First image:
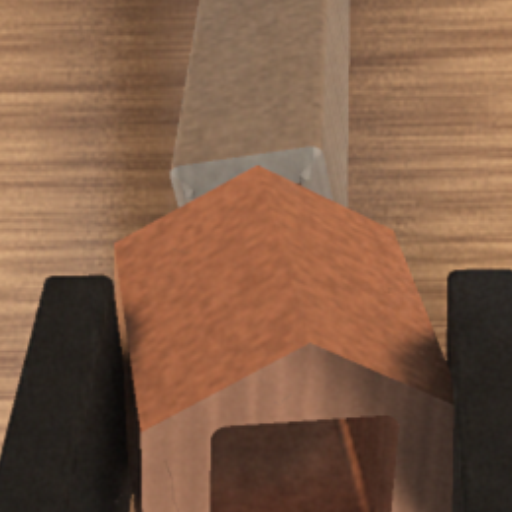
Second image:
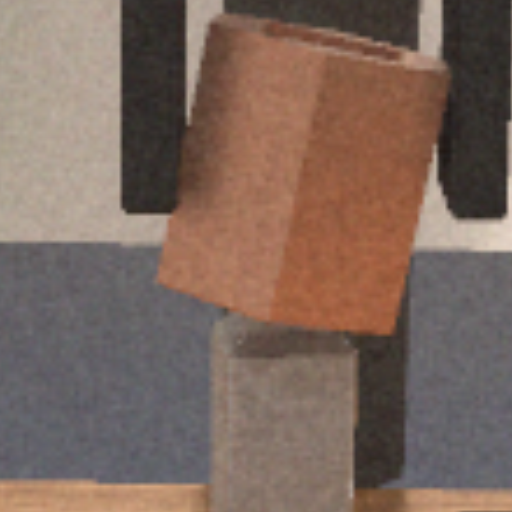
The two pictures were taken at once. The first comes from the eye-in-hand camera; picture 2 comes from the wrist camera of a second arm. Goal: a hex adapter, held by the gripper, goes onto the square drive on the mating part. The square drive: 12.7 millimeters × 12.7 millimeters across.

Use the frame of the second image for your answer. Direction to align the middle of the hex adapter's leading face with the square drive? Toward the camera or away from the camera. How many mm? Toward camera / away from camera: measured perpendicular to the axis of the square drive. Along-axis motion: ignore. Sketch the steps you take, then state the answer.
The second image: leading end at (279,296), square drive at (283,320)
The first image: leading end at (253,303), square drive at (258,234)
Let g be the gap along the axis, d the offset away from the second image's camera, and s the offset to the right in the second image
s ≈ -0.5 mm
In the second image it looks 2.3 mm out along the axis: 0.97 g + 0.25 d = 2.3
In the first image it looks 5.6 mm out along the axis: 0.55 g - 0.83 d - 0.1 s = 5.6
Solving: g = 3.5 mm, d = -4.4 mm
So: Away, 4.4 mm
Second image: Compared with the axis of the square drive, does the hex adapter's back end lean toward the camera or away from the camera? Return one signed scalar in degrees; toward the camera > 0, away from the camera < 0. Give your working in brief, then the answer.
If it were straight, the hex adapter would be seen about 76° from end-on
It's seen about 78° from end-on
Its back end leans 78 - 76 = 2° away from the camera, so its leading end points toward the camera
So: -2
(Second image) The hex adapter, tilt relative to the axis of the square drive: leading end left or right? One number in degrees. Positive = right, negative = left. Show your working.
Leading end at (279,296)
20 mm back along its center line: (322,93)
If it were straight, that would be at (282,89)
The difference has a component of 40.4 px right
At about 10.7 px/mm, that's 40.4 / 10.7 = 3.8 mm
Its back end leans asin(3.8 / 20) = 11° that way, so its leading end points left
So: -11
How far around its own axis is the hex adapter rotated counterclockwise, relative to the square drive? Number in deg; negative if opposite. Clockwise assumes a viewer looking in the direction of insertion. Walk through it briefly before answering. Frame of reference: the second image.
Across its leading end, its midline runs from (164,271) to (393,322)
Matched to the square drive, that would run from (164,276) to (391,316)
So it's rolled about 13° clockwise
So: -13
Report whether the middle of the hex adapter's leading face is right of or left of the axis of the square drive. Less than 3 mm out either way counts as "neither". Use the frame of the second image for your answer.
neither
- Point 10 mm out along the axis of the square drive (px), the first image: (252,305)
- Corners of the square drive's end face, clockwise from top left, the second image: (224,308), (327,306), (346,332), (237,334)
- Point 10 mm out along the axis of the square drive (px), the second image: (285,220)
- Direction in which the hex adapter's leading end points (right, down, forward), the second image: [-0.19, 0.92, 0.35]
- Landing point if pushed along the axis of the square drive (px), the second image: (278,331)
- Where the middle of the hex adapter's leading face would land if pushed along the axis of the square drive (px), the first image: (255,279)
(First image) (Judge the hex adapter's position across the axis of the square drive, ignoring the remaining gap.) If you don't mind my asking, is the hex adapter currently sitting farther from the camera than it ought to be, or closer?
farther
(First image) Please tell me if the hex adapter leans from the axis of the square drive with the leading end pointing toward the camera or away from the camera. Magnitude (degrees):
Away, 3°
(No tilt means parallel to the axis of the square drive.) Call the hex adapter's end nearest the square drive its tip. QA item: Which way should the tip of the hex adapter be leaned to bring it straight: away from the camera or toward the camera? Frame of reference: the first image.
The tip should be leaned 3° toward the camera.
